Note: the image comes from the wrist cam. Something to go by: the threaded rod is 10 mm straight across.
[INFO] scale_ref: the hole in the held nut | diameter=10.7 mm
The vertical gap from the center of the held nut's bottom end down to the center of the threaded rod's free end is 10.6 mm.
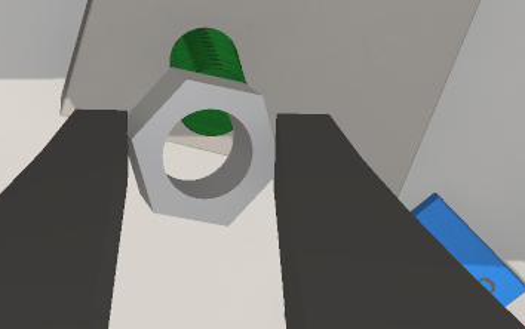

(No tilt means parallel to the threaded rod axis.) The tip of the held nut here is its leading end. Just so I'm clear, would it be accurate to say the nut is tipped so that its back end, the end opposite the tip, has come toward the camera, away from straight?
Yes
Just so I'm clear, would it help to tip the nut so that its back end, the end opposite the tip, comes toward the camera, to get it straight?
No
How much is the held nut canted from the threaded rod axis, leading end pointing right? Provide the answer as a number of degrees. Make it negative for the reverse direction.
-11
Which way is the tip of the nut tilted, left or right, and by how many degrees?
Left, 11 degrees
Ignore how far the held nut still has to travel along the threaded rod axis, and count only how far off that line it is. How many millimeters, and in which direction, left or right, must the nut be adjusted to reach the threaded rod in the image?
3.5 mm, right
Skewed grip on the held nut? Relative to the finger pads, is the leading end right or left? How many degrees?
left, 14°
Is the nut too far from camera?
No
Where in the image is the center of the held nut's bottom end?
(191, 137)
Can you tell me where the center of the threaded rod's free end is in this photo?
(213, 103)
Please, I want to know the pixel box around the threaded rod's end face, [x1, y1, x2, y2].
[176, 69, 249, 137]
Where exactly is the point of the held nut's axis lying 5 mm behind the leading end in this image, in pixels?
(200, 147)
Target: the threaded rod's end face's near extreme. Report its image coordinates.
(207, 70)
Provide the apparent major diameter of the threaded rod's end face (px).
74 px
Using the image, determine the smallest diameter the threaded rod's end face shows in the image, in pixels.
67 px
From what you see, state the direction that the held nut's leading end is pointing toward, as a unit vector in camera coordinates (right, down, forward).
[-0.22, -0.24, 0.94]
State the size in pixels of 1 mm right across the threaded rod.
7.7
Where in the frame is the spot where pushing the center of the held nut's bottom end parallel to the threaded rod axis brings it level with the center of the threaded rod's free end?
(185, 103)
